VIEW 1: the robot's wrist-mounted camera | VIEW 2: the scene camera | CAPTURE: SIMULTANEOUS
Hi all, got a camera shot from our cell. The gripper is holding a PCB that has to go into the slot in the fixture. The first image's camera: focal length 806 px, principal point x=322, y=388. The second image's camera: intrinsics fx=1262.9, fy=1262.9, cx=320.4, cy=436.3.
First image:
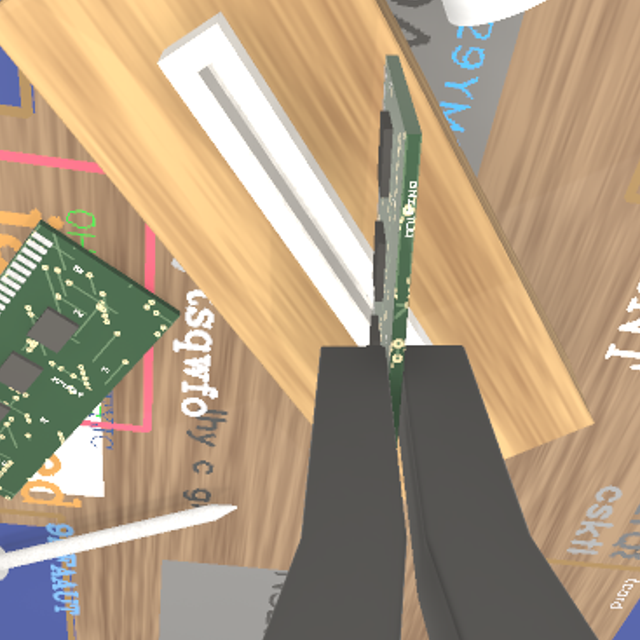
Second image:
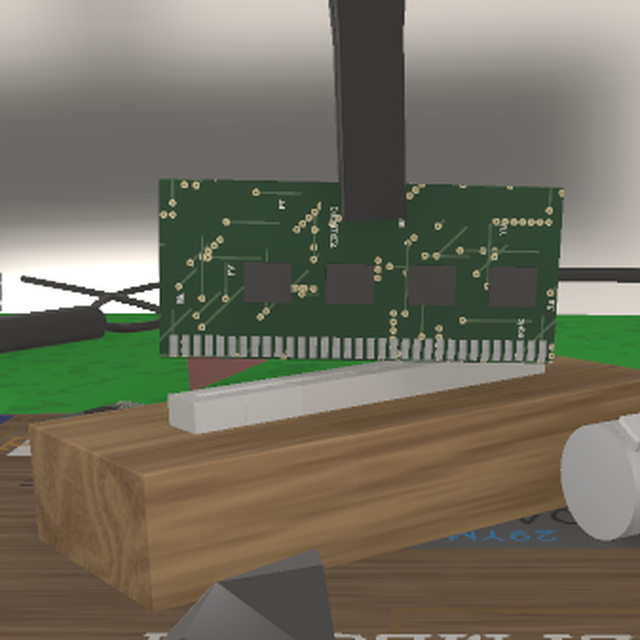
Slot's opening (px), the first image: x=339, y=269
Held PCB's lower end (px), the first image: x=378, y=293
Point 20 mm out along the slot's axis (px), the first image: x=343, y=348
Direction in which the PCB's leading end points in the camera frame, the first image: [0.00, -0.59, 0.81]
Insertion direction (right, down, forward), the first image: [-0.01, -0.64, 0.77]
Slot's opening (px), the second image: x=369, y=368
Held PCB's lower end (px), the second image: x=357, y=360
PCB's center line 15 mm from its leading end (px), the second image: x=359, y=273
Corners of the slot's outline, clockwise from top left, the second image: x=201, y=394, x=507, y=345, x=514, y=346, x=207, y=395
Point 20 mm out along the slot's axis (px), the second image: x=366, y=256
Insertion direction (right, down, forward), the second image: [0.04, 0.97, 0.23]
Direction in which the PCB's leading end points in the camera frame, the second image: [-0.02, 0.97, 0.22]
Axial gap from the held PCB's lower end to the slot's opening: 3 mm
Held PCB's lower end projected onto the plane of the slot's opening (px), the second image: x=357, y=375
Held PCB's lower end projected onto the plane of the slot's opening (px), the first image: x=377, y=283
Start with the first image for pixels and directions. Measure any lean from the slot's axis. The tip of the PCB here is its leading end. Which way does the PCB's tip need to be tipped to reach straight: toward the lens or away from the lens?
Toward the lens, by 3.4°.
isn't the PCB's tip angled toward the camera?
no
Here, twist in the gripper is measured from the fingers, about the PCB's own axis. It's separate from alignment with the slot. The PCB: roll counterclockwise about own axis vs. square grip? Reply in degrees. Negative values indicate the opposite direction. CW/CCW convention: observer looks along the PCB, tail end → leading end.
-0.2
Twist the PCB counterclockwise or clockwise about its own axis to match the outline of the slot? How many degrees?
31.4° counterclockwise
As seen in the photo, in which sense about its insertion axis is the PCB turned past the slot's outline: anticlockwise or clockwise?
clockwise
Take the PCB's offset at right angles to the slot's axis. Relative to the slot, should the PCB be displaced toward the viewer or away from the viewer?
Toward the viewer
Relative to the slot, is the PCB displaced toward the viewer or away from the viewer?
Away from the viewer
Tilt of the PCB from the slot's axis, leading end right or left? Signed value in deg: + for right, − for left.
0.0
